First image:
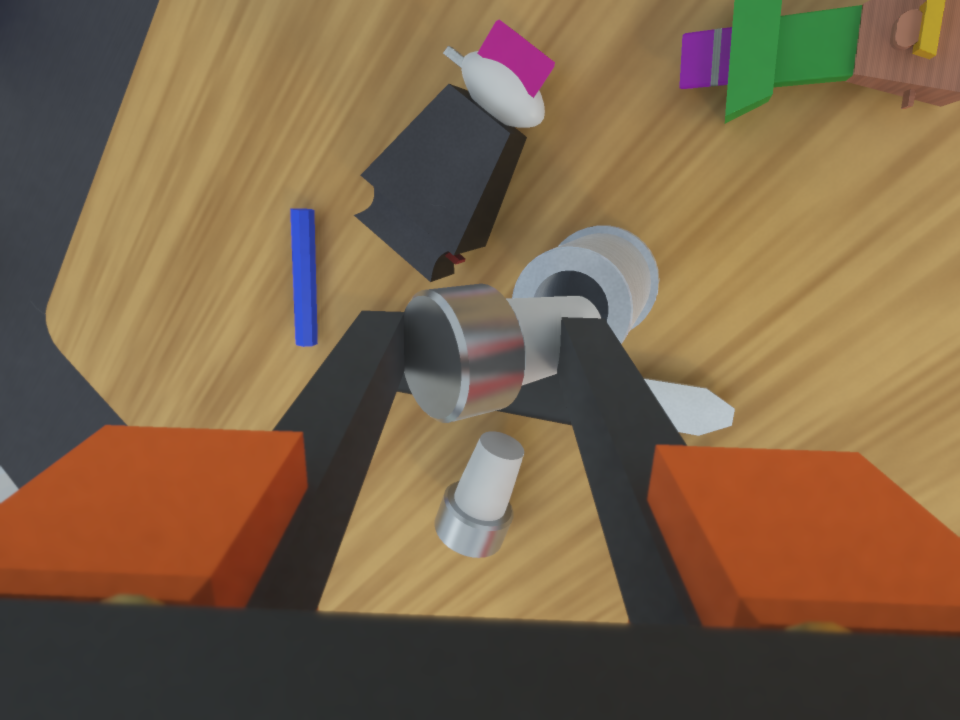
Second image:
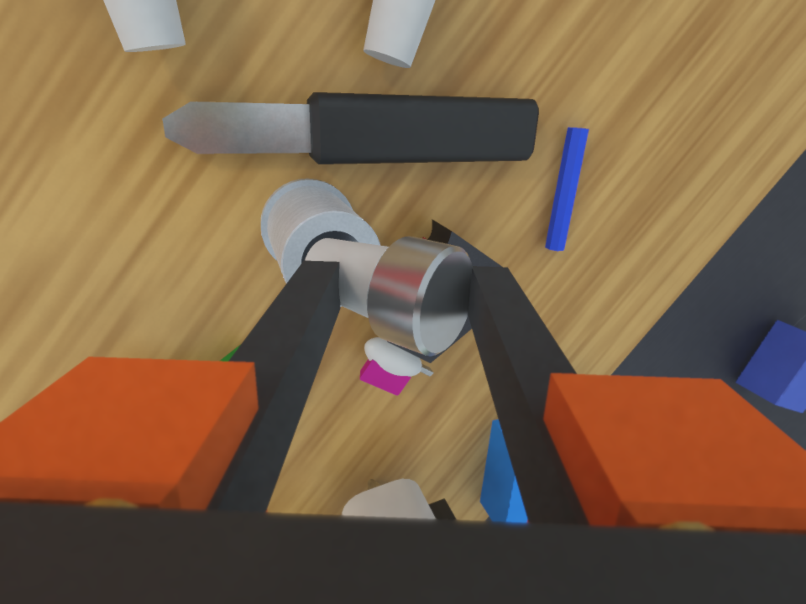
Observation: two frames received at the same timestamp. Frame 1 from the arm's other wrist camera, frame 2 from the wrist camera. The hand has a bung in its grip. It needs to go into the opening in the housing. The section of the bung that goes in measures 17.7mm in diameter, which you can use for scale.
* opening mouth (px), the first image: (569, 309)
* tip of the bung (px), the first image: (578, 330)
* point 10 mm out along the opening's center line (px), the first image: (558, 318)
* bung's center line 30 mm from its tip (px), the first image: (462, 351)
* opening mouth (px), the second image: (333, 262)
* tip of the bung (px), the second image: (324, 266)
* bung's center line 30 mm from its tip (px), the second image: (420, 294)
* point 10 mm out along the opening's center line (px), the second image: (342, 274)
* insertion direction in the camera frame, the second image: [-0.34, -0.39, 0.86]
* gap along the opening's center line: 9.3 mm
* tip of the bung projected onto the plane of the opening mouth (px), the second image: (317, 255)
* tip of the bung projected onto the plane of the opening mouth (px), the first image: (587, 320)
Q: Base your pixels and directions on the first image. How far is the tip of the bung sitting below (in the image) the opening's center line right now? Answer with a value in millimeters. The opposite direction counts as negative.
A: 2.4
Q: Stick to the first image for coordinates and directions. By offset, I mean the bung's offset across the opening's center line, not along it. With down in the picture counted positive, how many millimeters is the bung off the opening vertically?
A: 2.4 mm
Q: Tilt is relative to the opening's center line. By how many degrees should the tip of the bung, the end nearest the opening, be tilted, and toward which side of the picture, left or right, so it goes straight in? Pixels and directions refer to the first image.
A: 33.7° to the left
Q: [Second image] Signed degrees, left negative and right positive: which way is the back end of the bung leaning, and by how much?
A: +33.7°
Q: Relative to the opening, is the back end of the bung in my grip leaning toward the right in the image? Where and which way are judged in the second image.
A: Yes
